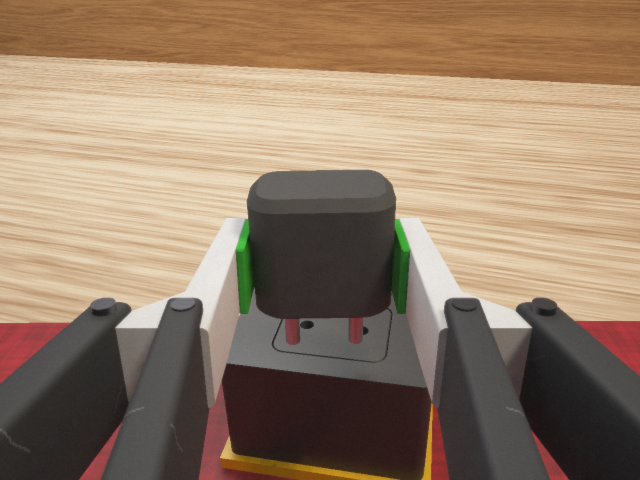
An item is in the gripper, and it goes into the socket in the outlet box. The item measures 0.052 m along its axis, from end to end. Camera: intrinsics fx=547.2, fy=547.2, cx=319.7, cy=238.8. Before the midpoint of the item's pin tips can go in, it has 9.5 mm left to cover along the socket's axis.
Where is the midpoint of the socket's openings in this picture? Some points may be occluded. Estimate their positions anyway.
(334, 327)
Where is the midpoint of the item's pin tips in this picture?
(324, 341)
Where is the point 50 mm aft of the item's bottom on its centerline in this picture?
(321, 190)
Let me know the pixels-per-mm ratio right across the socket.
2.9
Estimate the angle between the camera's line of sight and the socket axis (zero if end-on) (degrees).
51.6°
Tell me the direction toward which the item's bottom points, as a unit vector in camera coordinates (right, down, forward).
[0.02, 0.87, 0.49]
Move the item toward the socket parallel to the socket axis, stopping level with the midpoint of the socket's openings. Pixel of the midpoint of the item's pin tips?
(324, 364)
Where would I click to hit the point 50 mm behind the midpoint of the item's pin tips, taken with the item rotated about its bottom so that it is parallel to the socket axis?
(321, 190)
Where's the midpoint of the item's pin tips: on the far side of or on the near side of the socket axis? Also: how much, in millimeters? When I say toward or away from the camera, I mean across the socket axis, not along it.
Near side, 18.4 mm
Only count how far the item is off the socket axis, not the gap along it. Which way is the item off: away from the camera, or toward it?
toward
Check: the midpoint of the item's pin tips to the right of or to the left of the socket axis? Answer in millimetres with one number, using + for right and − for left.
-3.2
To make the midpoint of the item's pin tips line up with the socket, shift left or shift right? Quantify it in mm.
Right, 3.2 mm
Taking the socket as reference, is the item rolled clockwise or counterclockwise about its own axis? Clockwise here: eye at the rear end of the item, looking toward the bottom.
Counterclockwise
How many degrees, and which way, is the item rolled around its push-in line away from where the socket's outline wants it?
11.2° counterclockwise.
